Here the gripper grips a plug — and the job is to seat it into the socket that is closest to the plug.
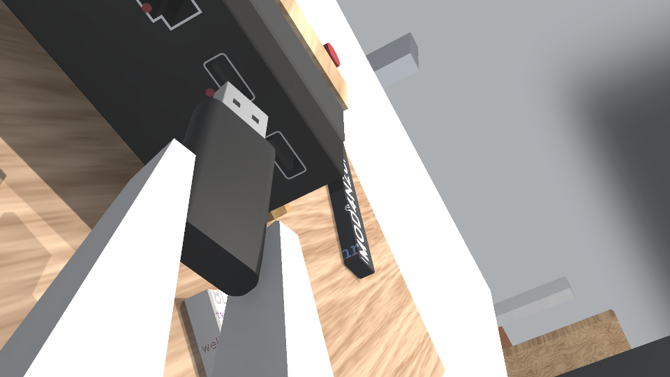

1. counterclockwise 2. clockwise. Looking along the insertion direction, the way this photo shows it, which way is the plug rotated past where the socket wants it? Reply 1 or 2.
1
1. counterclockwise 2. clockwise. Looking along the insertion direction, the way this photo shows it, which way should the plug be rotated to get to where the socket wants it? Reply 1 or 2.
2
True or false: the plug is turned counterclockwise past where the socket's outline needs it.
True
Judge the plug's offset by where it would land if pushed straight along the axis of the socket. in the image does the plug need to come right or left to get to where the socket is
left
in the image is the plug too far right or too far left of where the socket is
too far right
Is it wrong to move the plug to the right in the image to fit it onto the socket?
Yes
